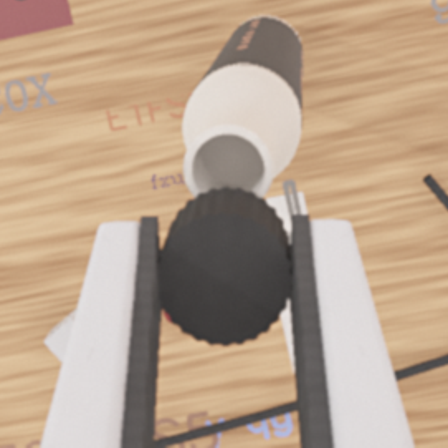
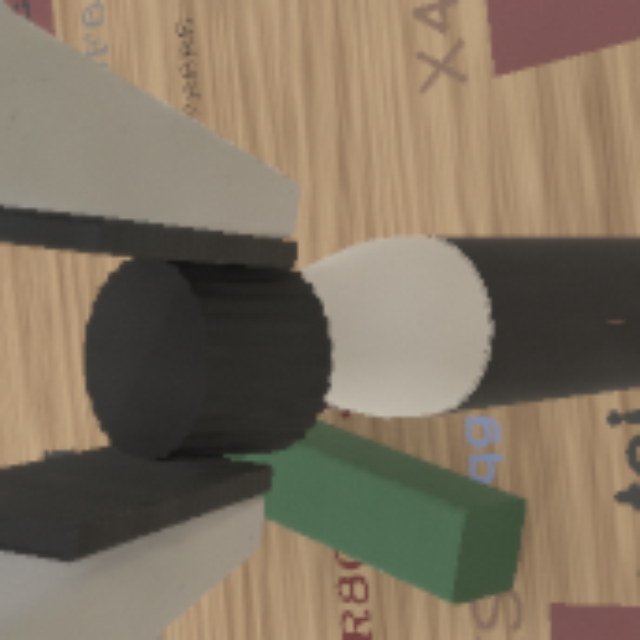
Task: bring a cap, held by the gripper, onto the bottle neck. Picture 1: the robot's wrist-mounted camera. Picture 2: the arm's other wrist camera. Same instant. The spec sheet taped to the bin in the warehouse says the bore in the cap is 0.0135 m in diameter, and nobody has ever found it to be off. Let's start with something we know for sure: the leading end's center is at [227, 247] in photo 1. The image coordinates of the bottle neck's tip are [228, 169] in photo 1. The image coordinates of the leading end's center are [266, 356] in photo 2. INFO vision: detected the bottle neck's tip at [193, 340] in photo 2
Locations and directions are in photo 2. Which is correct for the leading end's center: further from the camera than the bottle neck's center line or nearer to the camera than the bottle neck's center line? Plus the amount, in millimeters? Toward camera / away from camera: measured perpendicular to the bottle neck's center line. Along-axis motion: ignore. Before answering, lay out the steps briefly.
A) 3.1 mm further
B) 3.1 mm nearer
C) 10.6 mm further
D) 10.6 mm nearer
Photo 2: leading end at [266, 356], bottle neck at [193, 340]
Photo 1: leading end at [227, 247], bottle neck at [228, 169]
Let g be the gap along the axis, d the offset away from photo 2's camera, and s the offset downward in photo 2
s ≈ 1.9 mm
In photo 2 it looks -6.4 mm out along the axis: 0.77 g + 0.64 d - 0.01 s = -6.4
In photo 1 it looks 10.1 mm out along the axis: 0.26 g - 0.86 d + 0.44 s = 10.1
Solving: g = 0.5 mm, d = -10.6 mm
=> D

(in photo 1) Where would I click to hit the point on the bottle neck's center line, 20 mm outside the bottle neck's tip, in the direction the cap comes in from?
[214, 212]

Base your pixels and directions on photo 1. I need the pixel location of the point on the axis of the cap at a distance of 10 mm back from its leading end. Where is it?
[224, 271]

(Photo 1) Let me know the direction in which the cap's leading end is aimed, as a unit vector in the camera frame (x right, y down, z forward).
[0.03, -0.11, 0.99]

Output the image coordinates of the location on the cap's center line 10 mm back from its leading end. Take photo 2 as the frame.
[176, 357]

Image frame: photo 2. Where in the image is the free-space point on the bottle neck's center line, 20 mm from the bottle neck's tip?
[8, 352]

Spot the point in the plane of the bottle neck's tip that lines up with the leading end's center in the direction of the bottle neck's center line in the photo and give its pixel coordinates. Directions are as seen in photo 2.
[271, 355]

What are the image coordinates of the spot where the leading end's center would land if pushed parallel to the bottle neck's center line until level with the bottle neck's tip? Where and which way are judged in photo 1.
[228, 246]

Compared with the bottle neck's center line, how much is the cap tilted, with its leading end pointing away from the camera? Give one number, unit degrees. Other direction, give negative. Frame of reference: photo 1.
2

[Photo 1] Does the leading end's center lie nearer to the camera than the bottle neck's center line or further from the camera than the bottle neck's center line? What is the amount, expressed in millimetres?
further, 10.4 mm

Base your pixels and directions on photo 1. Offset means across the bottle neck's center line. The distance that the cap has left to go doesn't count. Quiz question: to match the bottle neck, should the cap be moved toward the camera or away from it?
Toward it
